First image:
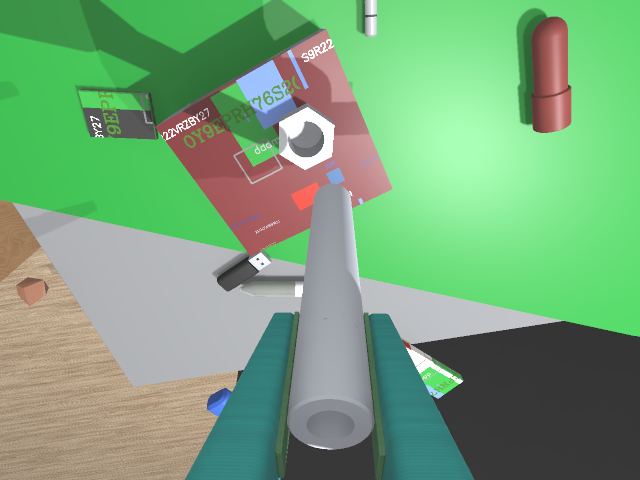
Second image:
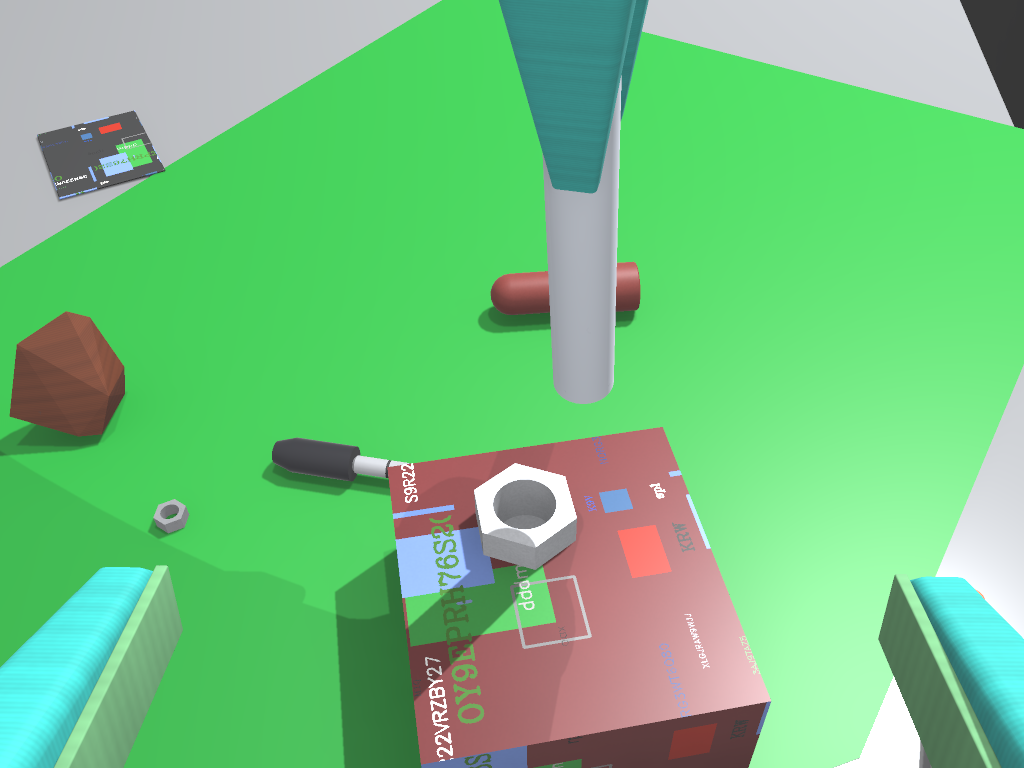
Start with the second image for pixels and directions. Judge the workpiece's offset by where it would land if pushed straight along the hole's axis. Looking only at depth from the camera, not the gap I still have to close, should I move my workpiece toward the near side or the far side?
Toward the near side.
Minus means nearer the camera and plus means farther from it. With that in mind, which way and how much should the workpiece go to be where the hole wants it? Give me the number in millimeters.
-5.5 mm
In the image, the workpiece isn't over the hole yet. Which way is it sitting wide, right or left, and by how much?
Right, 15.2 mm
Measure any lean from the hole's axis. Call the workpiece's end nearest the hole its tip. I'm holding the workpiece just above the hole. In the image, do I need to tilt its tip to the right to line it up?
No
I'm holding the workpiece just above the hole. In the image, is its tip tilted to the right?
Yes
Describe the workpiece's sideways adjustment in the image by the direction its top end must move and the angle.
Right, 2°
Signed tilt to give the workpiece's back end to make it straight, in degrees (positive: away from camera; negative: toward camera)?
+5°
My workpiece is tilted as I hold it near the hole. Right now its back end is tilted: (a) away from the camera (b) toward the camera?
b
